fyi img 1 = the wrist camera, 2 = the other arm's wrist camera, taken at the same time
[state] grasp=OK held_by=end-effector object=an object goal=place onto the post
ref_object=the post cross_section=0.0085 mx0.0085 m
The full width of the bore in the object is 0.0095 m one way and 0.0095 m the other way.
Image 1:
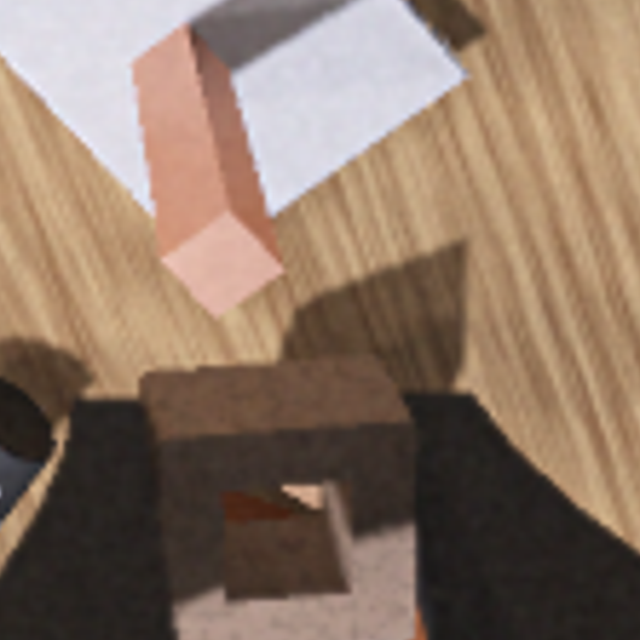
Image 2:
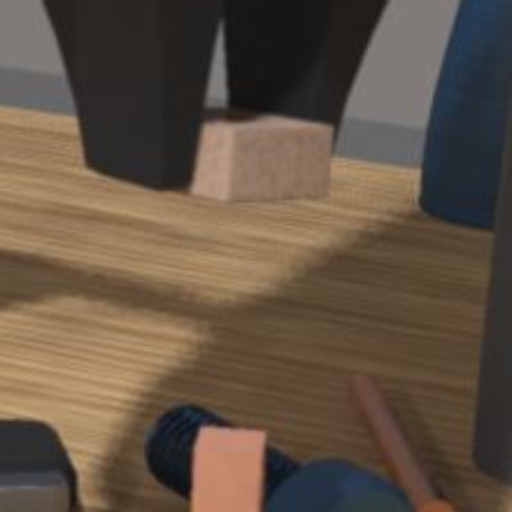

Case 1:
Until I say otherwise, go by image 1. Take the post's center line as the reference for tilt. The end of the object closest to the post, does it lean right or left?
It leans left.
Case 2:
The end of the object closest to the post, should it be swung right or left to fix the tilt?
It should be swung right.
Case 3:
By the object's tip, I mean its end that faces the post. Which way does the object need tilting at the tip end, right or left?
Right
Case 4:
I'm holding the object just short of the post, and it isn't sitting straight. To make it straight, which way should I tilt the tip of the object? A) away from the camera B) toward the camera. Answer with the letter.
B
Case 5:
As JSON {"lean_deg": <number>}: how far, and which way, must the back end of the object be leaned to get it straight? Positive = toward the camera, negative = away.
{"lean_deg": -2}
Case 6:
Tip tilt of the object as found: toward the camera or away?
As found, the tip is tilted 2° away from the camera.
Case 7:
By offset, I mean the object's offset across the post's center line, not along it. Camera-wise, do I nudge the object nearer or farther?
farther
